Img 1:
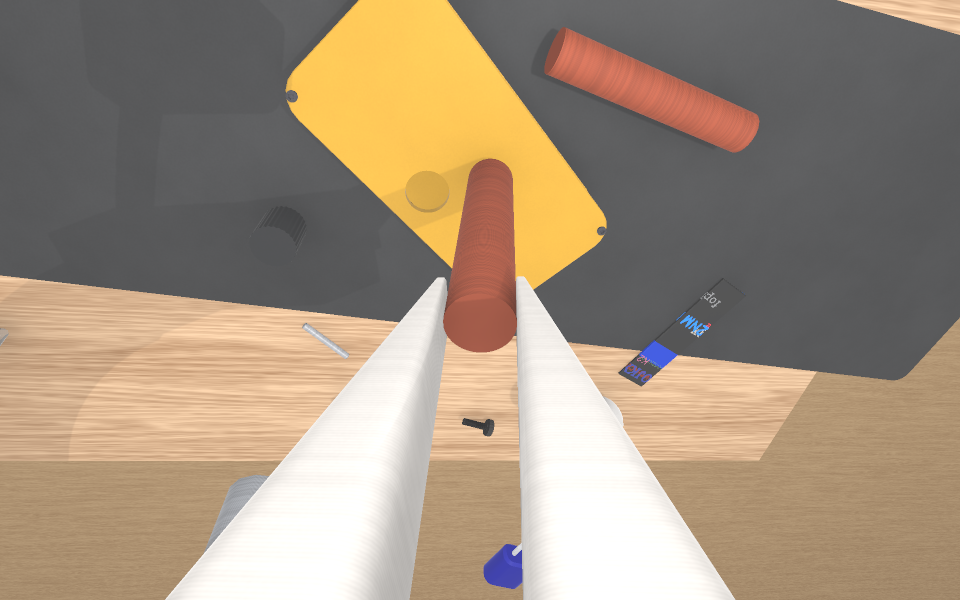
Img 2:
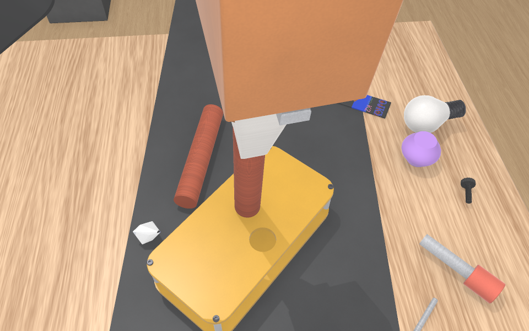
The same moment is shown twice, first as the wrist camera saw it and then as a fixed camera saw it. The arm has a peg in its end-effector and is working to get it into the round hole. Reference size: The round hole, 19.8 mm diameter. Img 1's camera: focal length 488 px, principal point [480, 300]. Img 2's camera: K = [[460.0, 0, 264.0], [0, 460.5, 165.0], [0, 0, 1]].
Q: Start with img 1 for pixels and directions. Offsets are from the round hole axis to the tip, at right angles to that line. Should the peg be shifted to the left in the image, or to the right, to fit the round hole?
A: It should be shifted to the left.
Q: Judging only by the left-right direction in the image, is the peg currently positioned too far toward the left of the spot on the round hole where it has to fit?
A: No
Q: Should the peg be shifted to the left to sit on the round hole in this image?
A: Yes
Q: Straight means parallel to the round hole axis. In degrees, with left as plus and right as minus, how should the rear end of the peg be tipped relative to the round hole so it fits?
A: -7.2°
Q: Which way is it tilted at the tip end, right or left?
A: right
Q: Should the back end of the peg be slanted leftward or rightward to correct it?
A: It should be slanted rightward.
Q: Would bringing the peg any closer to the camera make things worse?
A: Yes
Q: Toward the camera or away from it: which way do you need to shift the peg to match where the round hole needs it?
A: Away
